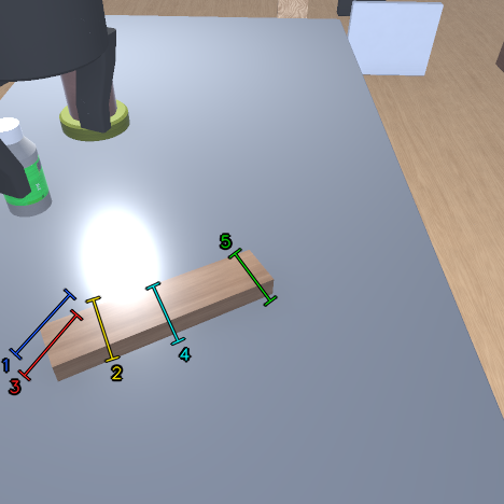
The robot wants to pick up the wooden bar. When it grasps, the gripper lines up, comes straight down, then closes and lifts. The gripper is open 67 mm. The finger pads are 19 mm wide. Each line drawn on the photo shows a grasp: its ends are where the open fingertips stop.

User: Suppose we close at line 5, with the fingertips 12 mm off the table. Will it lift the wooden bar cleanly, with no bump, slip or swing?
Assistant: Yes.
